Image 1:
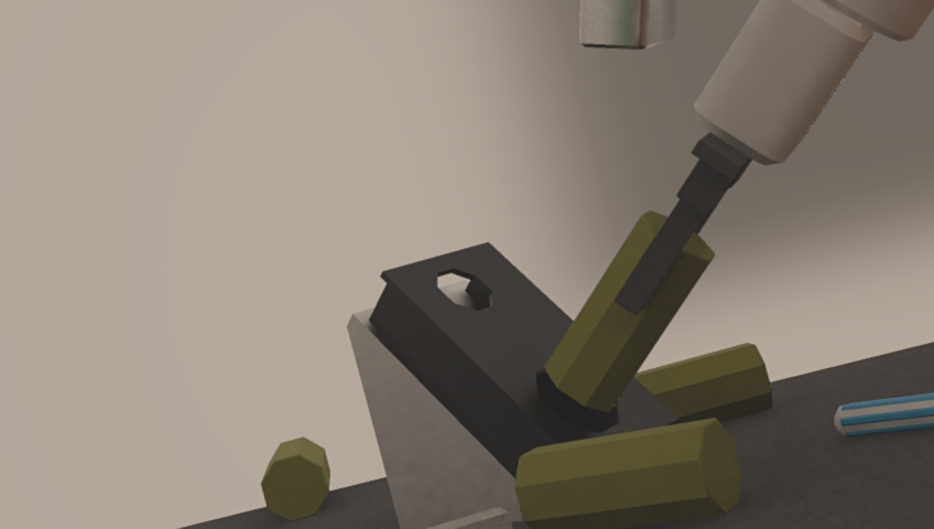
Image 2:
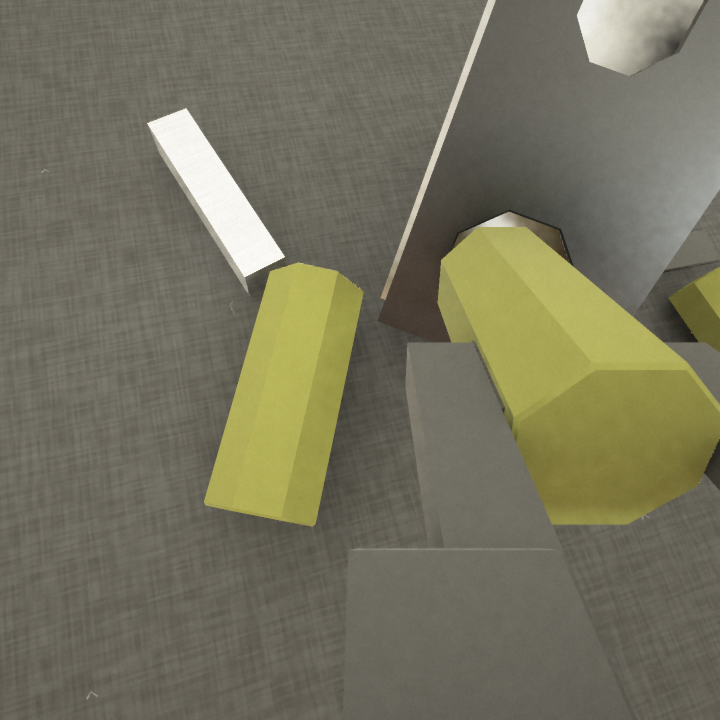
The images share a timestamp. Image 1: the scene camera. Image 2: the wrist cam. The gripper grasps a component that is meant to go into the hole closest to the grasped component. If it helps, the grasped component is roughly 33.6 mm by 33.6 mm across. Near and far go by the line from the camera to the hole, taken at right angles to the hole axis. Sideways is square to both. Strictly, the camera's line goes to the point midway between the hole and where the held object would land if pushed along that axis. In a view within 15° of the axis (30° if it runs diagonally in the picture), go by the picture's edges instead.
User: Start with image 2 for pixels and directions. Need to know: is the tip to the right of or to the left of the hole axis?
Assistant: left
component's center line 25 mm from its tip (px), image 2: (516, 314)
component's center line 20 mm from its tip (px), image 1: (603, 349)
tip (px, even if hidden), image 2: (493, 281)
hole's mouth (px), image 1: (578, 397)

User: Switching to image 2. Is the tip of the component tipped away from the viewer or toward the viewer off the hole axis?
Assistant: toward
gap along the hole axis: 8 mm
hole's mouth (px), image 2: (505, 278)

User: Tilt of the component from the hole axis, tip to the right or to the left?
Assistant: left

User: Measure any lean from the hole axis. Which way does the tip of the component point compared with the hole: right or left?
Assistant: Left
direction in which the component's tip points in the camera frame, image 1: [-0.48, 0.80, 0.35]
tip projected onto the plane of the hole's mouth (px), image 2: (492, 273)
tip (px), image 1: (579, 386)
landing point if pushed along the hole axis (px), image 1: (571, 399)
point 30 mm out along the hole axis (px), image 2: (512, 314)
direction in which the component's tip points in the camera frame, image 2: [0.00, -0.49, 0.87]
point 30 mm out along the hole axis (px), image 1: (609, 346)
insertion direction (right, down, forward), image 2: [0.20, -0.47, 0.86]

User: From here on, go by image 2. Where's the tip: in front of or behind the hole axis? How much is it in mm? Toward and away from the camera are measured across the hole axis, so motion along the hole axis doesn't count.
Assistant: in front, 3 mm
